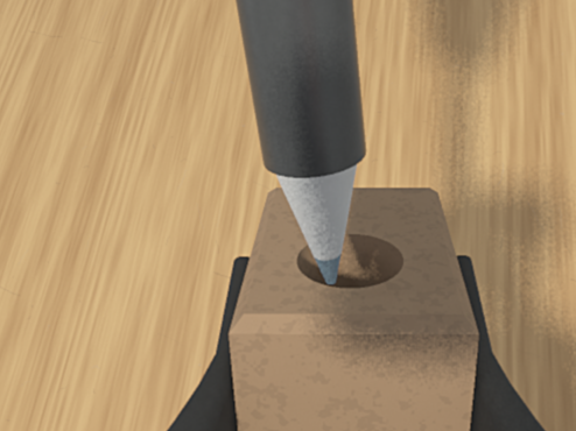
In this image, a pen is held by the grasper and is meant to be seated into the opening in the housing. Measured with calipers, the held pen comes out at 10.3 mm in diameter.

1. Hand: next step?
Swing the pen's rear end 5 degrees right and 2 degrees farther from the camera, pivoting on its leading end. Shift the pen 2.2 mm right and 9.5 mm farther from the camera. Then guide it straight in.
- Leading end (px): (331, 281)
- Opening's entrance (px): (350, 259)
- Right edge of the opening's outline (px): (403, 258)
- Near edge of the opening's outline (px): (351, 288)
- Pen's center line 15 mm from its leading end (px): (314, 156)
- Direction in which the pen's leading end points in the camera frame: [0.10, 0.89, 0.45]
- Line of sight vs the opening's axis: 60 degrees
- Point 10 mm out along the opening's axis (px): (349, 185)
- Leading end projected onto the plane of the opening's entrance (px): (331, 302)
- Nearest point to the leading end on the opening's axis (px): (350, 239)
